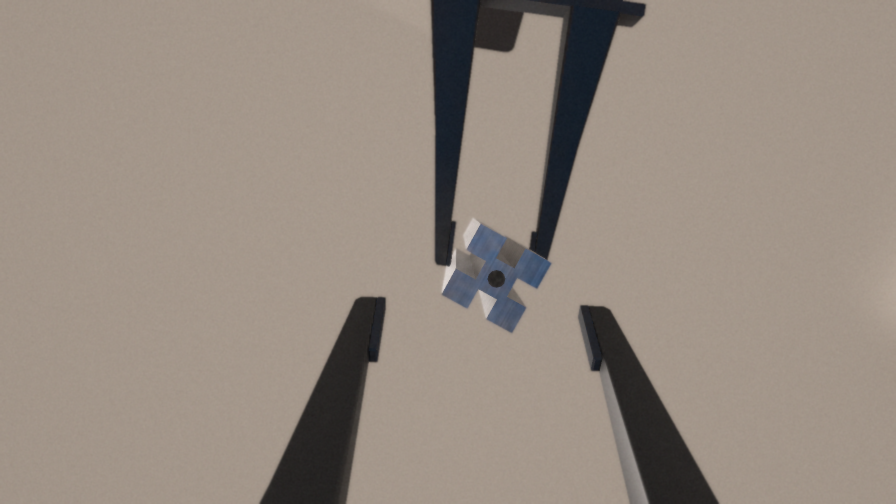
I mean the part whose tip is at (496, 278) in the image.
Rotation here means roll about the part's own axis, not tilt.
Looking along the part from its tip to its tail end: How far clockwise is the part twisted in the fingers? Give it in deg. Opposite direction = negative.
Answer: +21
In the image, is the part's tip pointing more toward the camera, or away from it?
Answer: toward
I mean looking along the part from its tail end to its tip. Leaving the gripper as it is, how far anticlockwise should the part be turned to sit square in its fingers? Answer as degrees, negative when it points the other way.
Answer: -21
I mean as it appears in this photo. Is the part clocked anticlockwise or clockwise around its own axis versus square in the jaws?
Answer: clockwise
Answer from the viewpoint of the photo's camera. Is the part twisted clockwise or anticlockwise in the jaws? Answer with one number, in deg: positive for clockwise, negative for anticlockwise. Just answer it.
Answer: +21
